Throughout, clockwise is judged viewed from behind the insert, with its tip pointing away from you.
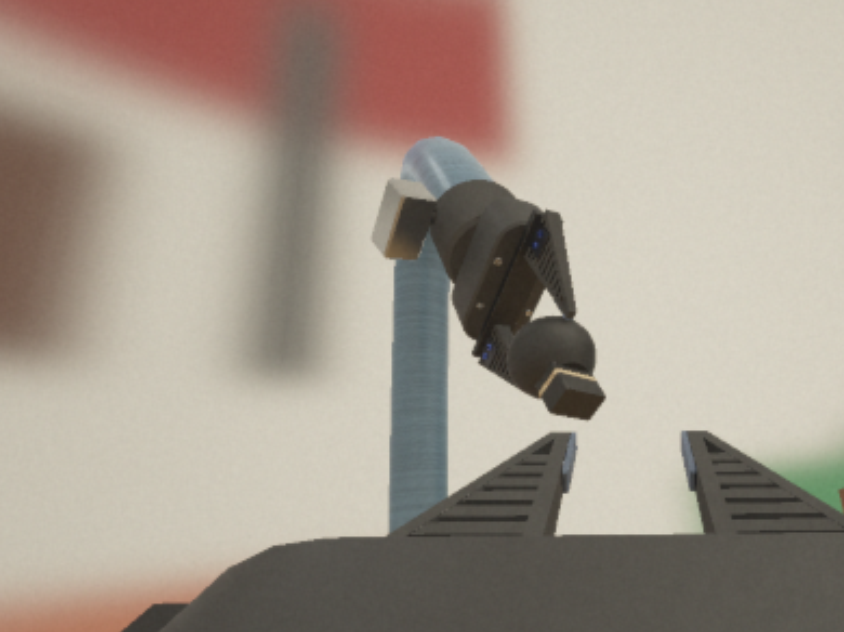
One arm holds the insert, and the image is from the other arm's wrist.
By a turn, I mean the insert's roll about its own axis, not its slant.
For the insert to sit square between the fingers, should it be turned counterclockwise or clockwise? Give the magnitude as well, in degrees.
Clockwise, 8.4 deg
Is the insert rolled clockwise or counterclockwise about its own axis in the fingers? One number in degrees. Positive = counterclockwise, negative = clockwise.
8.4
